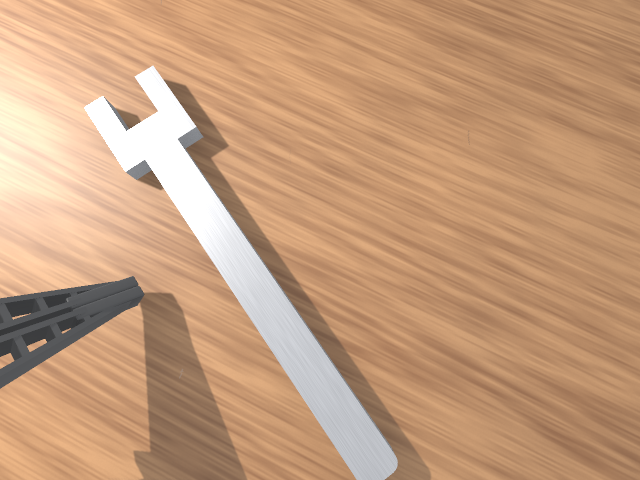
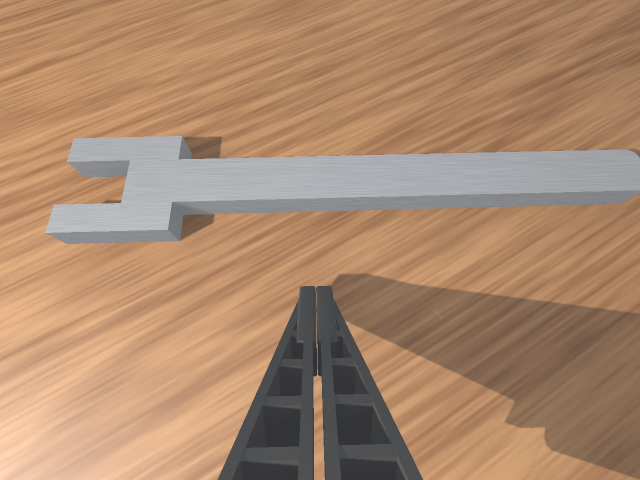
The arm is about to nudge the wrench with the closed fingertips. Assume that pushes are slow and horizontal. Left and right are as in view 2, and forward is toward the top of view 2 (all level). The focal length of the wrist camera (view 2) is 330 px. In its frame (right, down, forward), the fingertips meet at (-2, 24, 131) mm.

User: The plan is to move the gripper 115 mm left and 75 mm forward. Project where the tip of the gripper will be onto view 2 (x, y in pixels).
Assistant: (78, 143)

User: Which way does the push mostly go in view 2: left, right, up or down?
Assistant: left

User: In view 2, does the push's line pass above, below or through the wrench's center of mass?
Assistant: Below it

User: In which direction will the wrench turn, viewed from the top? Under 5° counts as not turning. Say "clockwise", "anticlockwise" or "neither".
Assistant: clockwise
